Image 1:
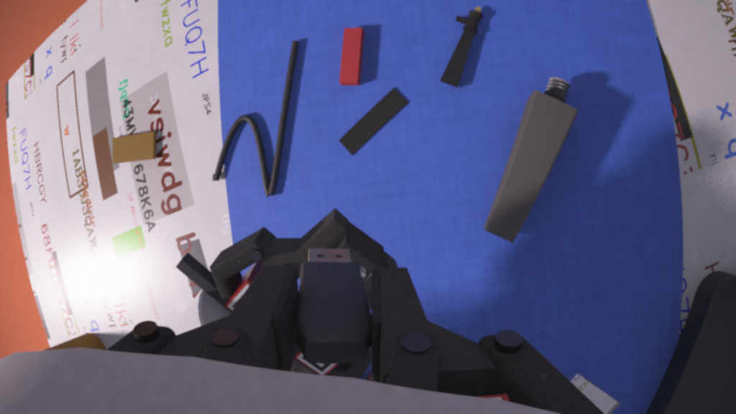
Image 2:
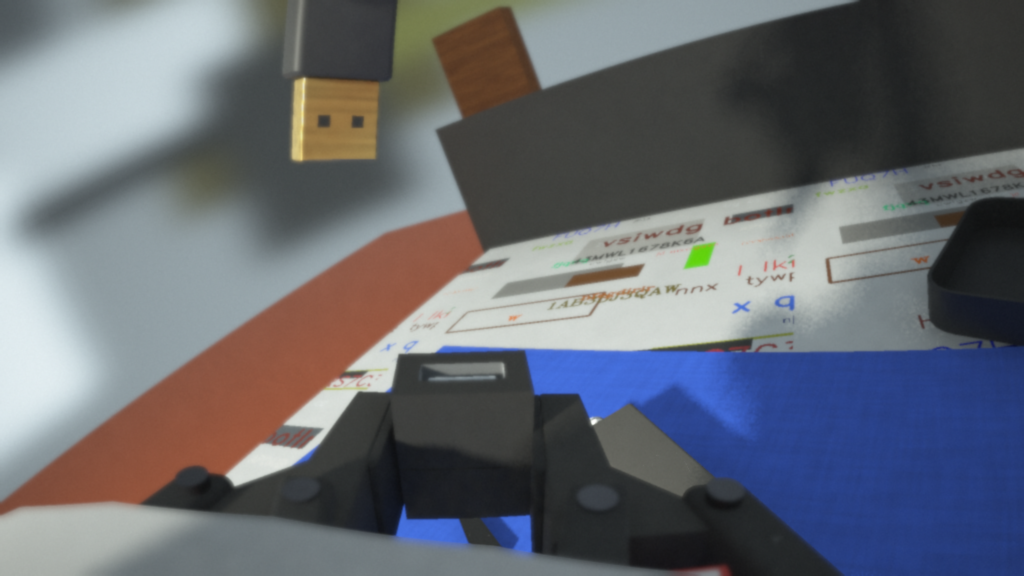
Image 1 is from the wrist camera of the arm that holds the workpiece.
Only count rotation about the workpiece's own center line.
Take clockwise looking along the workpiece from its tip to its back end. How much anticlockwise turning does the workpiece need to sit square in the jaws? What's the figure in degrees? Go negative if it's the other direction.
-3
